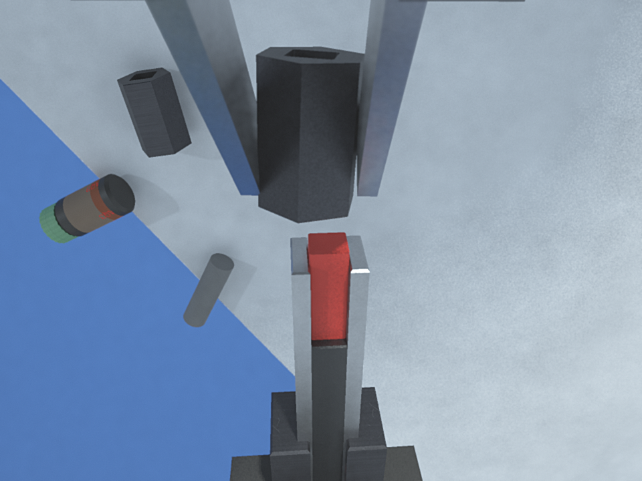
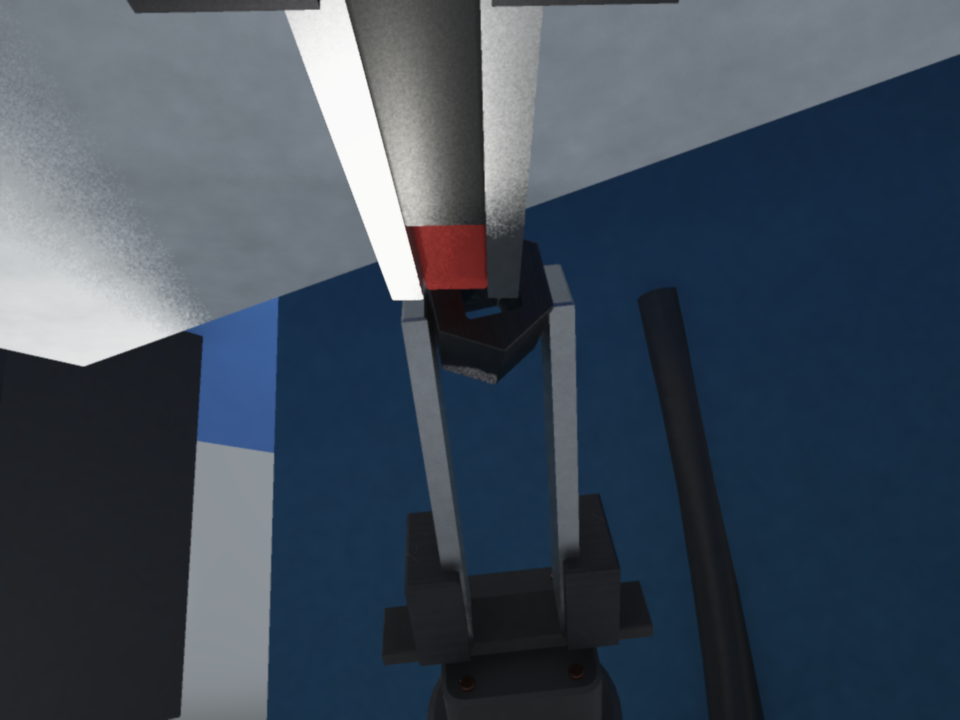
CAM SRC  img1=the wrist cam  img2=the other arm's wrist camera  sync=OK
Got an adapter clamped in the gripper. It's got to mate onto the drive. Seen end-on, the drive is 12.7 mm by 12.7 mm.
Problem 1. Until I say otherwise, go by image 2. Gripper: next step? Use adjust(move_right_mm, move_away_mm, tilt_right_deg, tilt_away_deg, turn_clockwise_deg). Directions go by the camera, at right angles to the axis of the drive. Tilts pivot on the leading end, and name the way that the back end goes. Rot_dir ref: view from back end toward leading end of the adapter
adjust(-6.5, 0.3, 3, -4, -13)
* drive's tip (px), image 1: (328,243)
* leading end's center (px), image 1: (307,201)
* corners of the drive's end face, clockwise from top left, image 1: (307,233), (345,232), (349,253), (309,254)
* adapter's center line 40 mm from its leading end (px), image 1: (312,65)
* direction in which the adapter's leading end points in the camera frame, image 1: [-0.05, 0.88, 0.48]
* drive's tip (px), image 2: (456,260)
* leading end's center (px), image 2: (488,286)
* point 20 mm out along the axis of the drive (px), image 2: (460,294)
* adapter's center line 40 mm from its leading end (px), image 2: (482,329)
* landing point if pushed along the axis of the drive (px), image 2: (488,259)
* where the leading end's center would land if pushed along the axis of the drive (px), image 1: (308,243)
